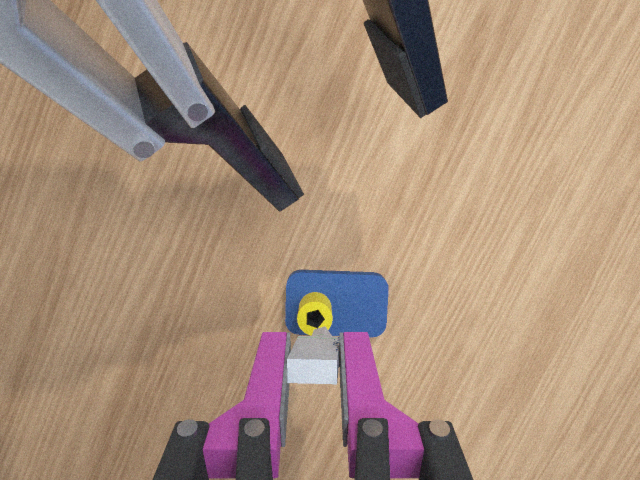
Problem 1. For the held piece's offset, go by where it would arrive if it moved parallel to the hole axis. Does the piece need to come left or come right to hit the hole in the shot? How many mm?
Left, 2.8 mm
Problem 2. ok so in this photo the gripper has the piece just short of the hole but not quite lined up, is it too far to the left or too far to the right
too far to the right
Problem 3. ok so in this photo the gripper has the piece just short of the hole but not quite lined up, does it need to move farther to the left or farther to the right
farther to the left
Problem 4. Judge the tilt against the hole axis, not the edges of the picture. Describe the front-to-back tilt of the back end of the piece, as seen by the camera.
Leaning toward the camera
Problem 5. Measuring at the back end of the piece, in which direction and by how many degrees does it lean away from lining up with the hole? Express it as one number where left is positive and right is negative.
+4°
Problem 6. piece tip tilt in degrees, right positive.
4
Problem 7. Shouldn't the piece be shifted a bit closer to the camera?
No
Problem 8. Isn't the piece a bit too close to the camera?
Yes
